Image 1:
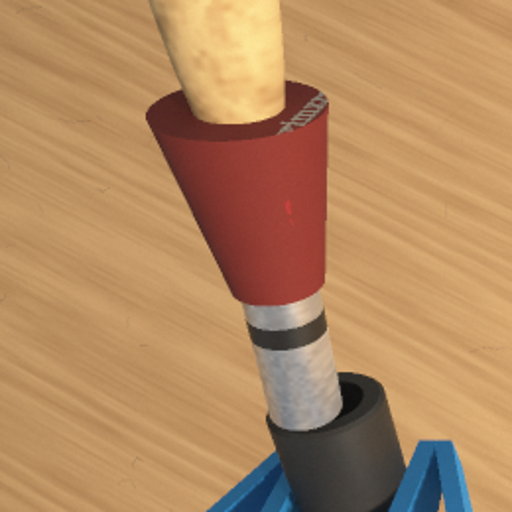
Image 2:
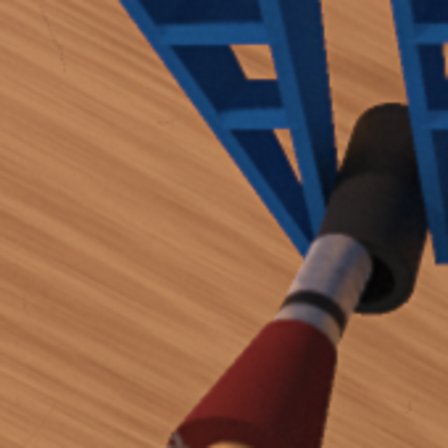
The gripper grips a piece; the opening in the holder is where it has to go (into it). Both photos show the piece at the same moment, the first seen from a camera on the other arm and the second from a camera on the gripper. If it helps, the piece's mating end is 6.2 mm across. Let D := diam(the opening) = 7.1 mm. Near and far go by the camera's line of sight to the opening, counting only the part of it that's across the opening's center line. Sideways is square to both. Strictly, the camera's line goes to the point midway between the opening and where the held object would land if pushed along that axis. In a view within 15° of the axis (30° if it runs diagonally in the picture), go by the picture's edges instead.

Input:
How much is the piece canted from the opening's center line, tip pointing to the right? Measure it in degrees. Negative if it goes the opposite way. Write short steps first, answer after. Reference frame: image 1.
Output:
Tip at (306, 410)
30 mm back along its center line: (236, 96)
If it were straight, that would be at (201, 92)
The difference has a component of 33.2 px to the right
At about 14.44 px/mm, that's 33.2 / 14.44 = 2.3 mm
Its tail end leans asin(2.3 / 30) = 4° that way, so its tip points to the left
So: -4
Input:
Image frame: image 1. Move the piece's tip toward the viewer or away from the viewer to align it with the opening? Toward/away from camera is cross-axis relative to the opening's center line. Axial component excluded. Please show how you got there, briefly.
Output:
Image 1: tip at (306, 410), opening at (325, 401)
Image 2: tip at (342, 257), opening at (361, 278)
Let g be the gap along the axis, d the offset away from image 1's camera, and s the offset to the right in image 1
s ≈ -1.7 mm
In image 1 it looks -0.3 mm out along the axis: 0.85 g + 0.53 d = -0.3
In image 2 it looks -2.3 mm across the axis (right is positive): 0.8 d - 0.6 s = -2.3
Solving: g = 2.2 mm, d = -4.1 mm
So: Away
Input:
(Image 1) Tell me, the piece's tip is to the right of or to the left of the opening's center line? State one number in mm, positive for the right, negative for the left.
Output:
-1.7
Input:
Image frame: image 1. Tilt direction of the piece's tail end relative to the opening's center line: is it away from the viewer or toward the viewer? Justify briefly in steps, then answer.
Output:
Tip at (306, 410)
30 mm back along its center line: (236, 96)
If it were straight, that would be at (201, 92)
The difference has a component of 7.5 px toward the viewer
At about 4.05 px/mm, that's 7.5 / 4.05 = 1.9 mm
Its tail end leans asin(1.9 / 30) = 4° that way, so its tip points away from the viewer
So: Toward
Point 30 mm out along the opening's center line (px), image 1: (229, 101)
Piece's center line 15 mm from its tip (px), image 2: (293, 359)
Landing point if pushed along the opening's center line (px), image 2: (346, 243)
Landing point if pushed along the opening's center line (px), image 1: (313, 430)
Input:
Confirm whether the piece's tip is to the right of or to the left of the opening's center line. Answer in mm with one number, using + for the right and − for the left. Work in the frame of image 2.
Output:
-2.4
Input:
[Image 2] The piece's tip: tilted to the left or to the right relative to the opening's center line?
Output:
Right
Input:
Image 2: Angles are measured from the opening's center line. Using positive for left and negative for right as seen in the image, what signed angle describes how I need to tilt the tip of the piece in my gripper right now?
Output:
5°
